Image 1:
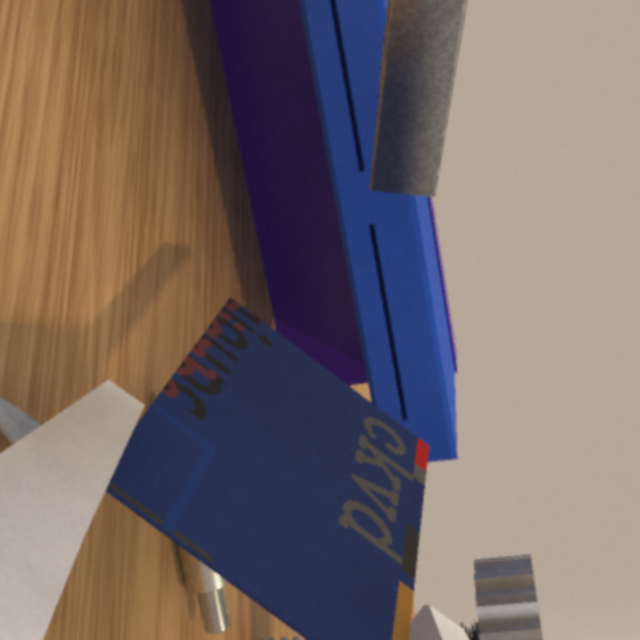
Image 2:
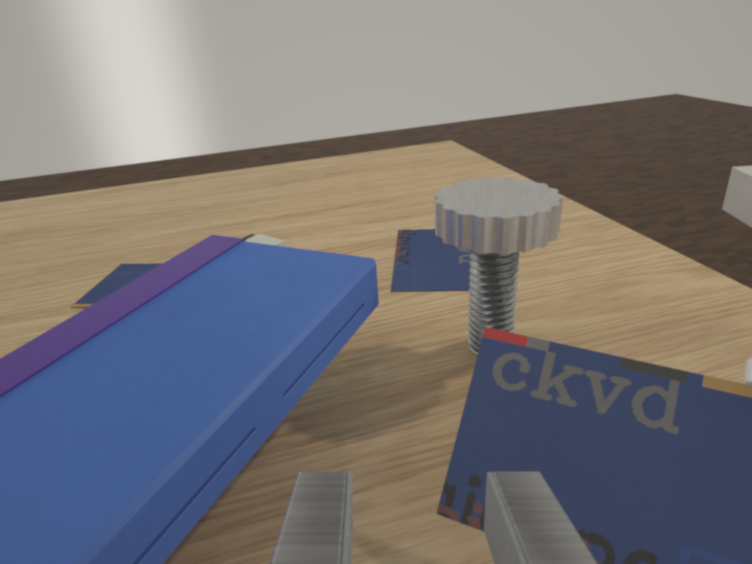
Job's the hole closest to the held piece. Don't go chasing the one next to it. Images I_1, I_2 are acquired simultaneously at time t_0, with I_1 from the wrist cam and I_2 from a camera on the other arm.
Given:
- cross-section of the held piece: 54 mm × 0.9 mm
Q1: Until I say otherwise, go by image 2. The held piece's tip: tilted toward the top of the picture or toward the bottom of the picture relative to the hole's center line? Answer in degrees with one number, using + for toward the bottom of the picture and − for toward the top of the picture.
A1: -3
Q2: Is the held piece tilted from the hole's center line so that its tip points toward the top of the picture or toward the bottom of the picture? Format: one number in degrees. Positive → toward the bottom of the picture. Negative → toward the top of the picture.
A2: -3
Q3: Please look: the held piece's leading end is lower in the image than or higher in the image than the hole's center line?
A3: Lower
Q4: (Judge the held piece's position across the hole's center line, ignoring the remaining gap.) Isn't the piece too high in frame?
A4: No
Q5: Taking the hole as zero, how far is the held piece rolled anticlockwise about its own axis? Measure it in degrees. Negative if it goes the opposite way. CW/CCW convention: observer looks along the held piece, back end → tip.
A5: 44
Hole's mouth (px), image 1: [388, 324]
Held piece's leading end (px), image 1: [328, 372]
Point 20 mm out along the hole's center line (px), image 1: [384, 354]
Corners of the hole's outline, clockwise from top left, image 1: [369, 228], [374, 227], [406, 416], [401, 416]
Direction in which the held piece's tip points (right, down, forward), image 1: [0.15, -0.24, 0.96]
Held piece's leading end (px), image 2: [461, 416]
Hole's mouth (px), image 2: [329, 344]
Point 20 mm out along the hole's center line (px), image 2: [386, 356]
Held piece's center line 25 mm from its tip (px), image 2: [551, 442]
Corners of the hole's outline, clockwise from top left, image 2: [363, 304], [363, 307], [286, 395], [285, 392]
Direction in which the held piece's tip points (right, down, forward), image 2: [-0.90, -0.18, 0.40]
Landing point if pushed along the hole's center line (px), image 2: [320, 383]
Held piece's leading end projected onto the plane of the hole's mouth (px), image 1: [346, 300]
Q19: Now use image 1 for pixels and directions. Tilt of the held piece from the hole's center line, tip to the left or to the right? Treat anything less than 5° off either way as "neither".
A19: neither
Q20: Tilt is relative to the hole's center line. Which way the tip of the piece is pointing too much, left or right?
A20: It points too much to the right.
